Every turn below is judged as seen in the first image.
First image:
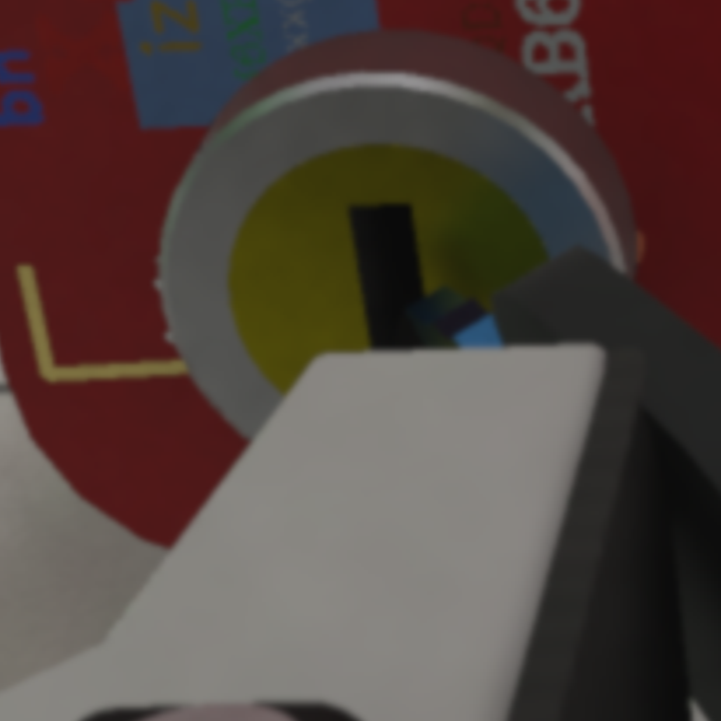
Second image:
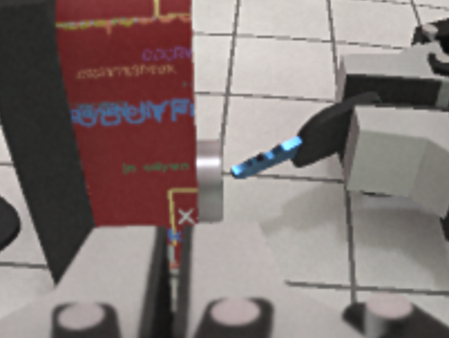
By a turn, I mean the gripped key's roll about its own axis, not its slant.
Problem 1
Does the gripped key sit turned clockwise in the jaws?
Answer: no
